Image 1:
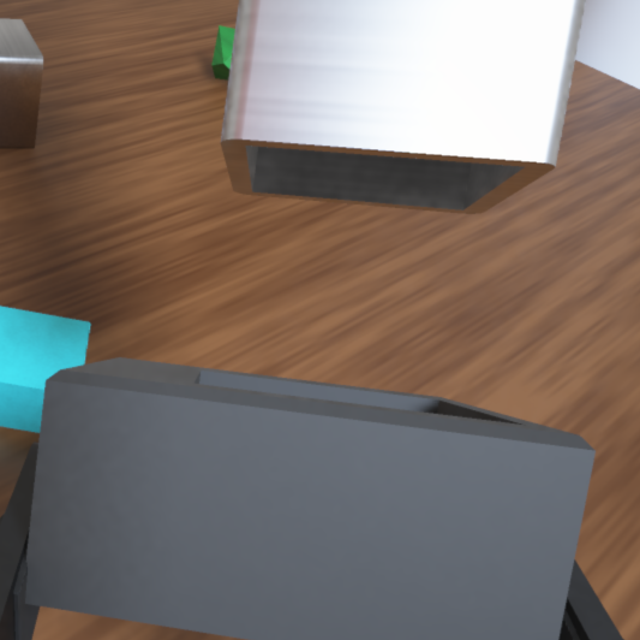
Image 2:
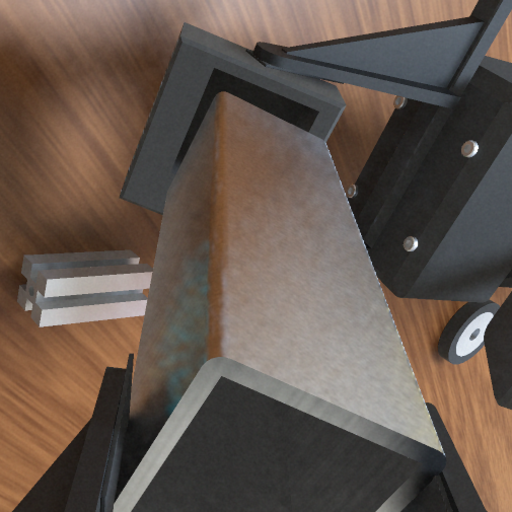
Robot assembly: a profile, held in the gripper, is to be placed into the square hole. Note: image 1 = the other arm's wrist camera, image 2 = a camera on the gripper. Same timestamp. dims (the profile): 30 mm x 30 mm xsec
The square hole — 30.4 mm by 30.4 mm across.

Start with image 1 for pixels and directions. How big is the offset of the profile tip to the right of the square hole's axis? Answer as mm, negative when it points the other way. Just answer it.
0
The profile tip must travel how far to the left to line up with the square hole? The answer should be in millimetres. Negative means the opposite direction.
0
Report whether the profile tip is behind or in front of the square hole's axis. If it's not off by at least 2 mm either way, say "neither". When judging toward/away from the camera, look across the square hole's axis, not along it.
neither
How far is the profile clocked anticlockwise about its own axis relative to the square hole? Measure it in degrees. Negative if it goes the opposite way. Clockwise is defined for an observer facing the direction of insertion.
-4
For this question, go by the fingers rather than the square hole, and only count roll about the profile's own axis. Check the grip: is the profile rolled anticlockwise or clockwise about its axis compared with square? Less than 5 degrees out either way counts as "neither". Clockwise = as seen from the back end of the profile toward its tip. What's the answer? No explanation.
clockwise
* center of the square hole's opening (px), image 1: [333, 392]
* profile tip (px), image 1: [366, 181]
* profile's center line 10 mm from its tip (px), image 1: [381, 84]
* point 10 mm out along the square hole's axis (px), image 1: [347, 302]
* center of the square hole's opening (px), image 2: [242, 143]
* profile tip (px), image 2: [244, 171]
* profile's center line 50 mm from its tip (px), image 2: [249, 261]
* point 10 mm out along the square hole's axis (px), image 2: [242, 155]
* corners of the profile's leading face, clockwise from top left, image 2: [219, 88], [330, 143], [266, 246], [163, 198]
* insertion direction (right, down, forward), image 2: [0.13, -0.57, 0.81]
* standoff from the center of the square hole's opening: 23 mm
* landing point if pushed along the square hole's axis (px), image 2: [242, 143]
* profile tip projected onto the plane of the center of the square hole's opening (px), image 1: [334, 392]
